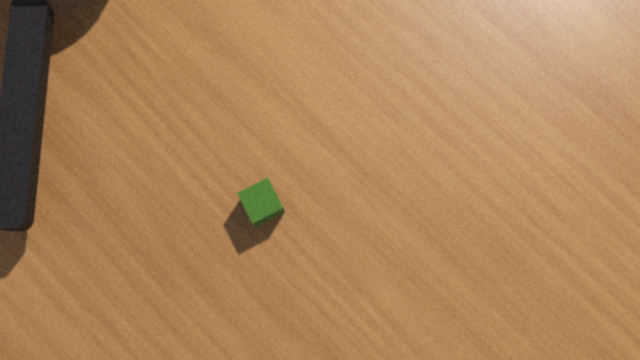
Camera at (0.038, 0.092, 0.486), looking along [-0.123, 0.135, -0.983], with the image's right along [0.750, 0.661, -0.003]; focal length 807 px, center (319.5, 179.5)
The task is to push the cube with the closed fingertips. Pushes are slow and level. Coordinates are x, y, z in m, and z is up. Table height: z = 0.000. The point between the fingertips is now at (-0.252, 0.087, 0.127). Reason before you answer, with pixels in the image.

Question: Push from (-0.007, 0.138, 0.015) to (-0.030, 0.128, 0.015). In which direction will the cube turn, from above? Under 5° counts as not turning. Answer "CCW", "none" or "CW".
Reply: Center of mass: (261, 203)
Path: (316, 219) to (276, 206)
Looking along the push, its line passes 0.001 m right of the center of mass.
That leaves almost no lever to turn it.
Answer: none
